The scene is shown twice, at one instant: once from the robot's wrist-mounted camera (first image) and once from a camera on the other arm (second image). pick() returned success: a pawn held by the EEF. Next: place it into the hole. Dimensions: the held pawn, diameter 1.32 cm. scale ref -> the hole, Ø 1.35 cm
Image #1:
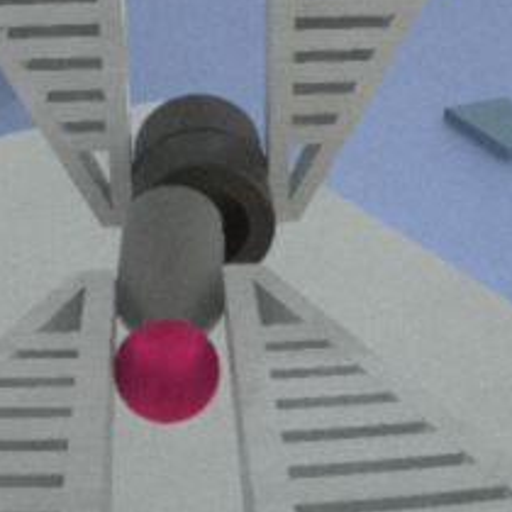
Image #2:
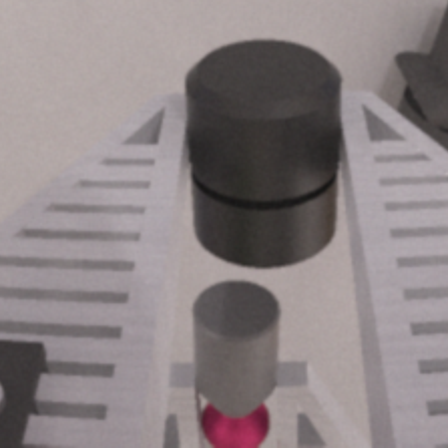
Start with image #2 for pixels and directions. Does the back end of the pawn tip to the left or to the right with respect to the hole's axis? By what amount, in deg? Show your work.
Leading end at x=236, y=307
30 mm back along its center line: x=235, y=424
If it were straight, that would be at x=241, y=431
The difference has a component of 5.5 px to the left
At about 5.91 px/mm, that's 5.5 / 5.91 = 0.9 mm
Its back end leans asin(0.9 / 30) = 2° that way, so its leading end points to the right
Final answer: left, 2°
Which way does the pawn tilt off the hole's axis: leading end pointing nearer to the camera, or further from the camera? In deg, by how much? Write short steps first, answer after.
Leading end at x=236, y=307
30 mm back along its center line: x=235, y=424
If it were straight, that would be at x=241, y=431
The difference has a component of 6.7 px further from the camera
At about 4.37 px/mm, that's 6.7 / 4.37 = 1.5 mm
Its back end leans asin(1.5 / 30) = 3° that way, so its leading end points nearer to the camera
Final answer: nearer, 3°
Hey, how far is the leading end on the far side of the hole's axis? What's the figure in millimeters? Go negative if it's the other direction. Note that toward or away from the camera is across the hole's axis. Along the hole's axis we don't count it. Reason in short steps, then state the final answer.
Image #2: leading end at x=236, y=307, hole at x=265, y=224
Image #1: leading end at x=172, y=226, hole at x=203, y=229
Let g be the gap along the axis, d the offset away from image #2's camera, and s the offset to the right in image #2
s ≈ -4.5 mm
In image #2 it looks 12.6 mm out along the axis: 0.79 g - 0.61 d - 0.01 s = 12.6
In image #1 it looks -0.7 mm out along the axis: 0.51 g + 0.86 d + 0.06 s = -0.7
Solving: g = 10.6 mm, d = -6.8 mm
Final answer: -6.8
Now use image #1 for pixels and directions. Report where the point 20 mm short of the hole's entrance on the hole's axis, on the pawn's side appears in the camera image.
x=208, y=308
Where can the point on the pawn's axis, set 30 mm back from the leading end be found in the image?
x=166, y=375
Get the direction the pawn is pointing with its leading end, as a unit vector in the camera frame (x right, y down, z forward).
[0.02, -0.43, 0.90]
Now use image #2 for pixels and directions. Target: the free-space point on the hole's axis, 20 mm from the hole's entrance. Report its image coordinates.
x=266, y=320
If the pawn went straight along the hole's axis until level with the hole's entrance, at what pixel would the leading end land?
x=234, y=254
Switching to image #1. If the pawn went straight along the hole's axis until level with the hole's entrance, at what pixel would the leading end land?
x=171, y=188
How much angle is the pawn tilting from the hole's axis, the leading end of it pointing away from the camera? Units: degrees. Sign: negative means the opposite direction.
-3
